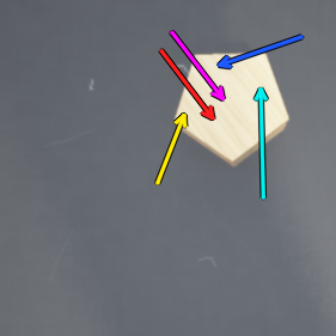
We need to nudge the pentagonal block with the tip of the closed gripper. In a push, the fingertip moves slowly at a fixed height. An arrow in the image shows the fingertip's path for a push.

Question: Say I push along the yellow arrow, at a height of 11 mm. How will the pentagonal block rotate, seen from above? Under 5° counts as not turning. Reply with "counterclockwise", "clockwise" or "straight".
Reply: clockwise
